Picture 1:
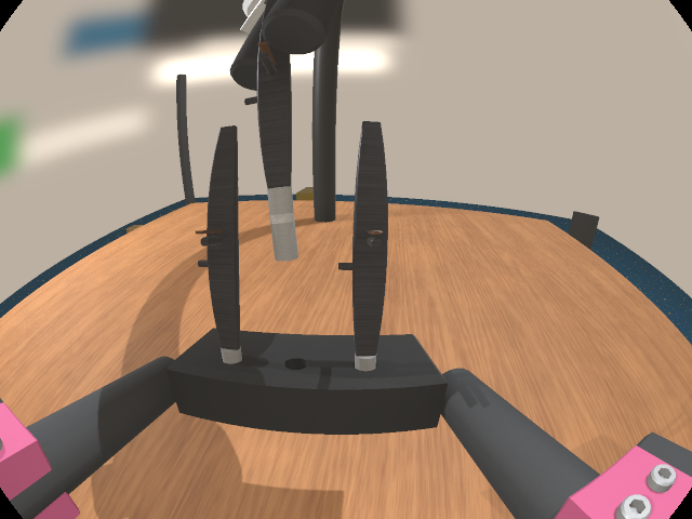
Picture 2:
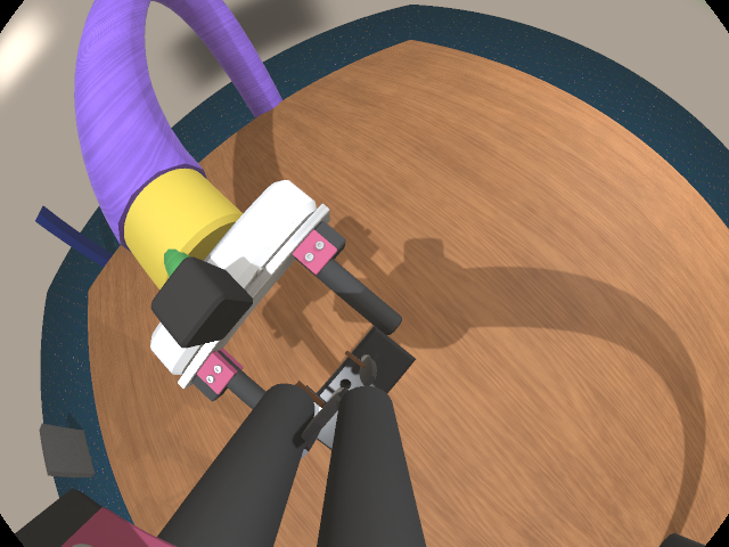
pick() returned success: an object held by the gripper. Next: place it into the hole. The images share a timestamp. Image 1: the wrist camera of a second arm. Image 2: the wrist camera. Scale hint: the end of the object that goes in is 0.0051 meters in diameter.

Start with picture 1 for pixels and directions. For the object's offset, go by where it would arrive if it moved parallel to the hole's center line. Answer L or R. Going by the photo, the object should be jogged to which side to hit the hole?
R
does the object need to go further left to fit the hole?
no
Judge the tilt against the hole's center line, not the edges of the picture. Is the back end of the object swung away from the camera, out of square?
No
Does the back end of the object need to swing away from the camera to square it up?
Yes
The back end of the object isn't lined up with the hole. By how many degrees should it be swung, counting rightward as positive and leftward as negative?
+7°
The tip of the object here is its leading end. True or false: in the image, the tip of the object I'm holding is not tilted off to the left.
True
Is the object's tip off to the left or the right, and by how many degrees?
The right, 7°
